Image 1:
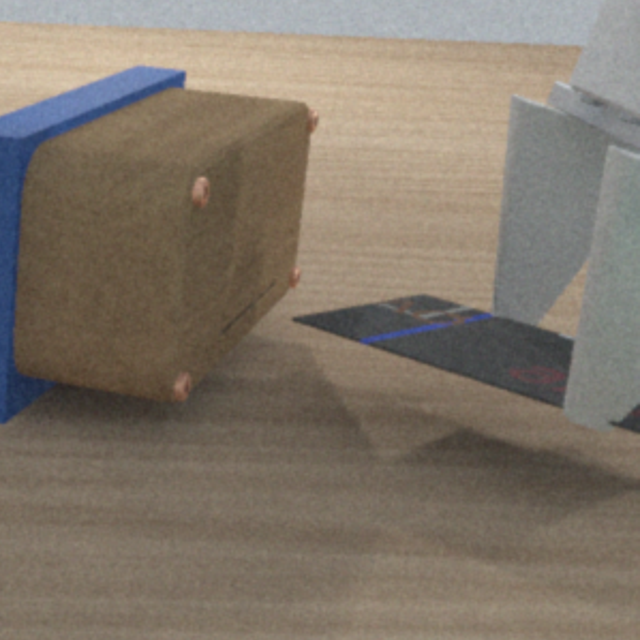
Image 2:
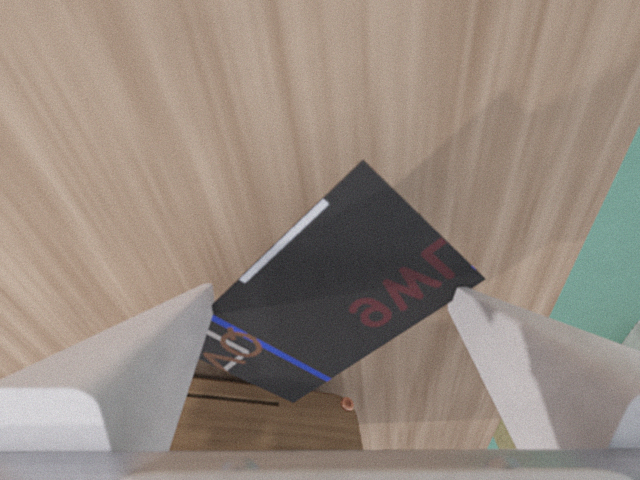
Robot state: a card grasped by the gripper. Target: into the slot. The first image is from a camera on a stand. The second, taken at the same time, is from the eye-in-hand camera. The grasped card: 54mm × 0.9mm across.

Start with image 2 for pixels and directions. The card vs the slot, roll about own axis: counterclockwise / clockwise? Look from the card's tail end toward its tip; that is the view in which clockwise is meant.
Clockwise
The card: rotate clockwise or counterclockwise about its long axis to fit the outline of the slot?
Counterclockwise
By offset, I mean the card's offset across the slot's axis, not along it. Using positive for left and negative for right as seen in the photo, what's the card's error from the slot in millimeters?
-5 mm
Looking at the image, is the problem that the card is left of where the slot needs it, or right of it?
It's right of it.
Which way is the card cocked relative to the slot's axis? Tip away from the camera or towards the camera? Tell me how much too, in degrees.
Towards, 5°
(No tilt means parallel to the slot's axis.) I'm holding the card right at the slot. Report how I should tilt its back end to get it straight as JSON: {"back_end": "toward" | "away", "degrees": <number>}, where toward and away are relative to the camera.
{"back_end": "toward", "degrees": 5}
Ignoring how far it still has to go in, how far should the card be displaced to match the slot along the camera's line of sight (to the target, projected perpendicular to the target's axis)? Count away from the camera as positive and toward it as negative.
+5 mm
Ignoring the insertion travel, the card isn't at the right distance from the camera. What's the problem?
It's too close to the camera.
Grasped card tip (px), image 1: (359, 306)
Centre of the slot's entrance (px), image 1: (249, 308)
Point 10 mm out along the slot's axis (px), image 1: (288, 314)
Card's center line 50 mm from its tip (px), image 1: (547, 363)
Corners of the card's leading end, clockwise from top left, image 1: (295, 316), (420, 293), (419, 297), (294, 320)
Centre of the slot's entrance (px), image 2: (216, 397)
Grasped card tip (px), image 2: (237, 376)
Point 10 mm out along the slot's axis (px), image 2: (220, 384)
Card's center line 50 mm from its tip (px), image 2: (334, 301)
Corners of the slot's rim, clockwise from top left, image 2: (150, 388), (277, 401), (277, 405), (149, 392)
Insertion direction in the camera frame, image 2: [-0.32, 0.79, 0.53]
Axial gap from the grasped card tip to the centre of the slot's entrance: 28 mm
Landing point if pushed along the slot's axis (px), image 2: (224, 412)
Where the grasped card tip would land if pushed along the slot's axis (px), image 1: (247, 289)
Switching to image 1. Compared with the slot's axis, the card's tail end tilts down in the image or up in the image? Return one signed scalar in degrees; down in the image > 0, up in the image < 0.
7
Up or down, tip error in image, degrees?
Up 7°
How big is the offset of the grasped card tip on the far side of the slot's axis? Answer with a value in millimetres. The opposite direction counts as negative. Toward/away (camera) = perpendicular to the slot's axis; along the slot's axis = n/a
-6
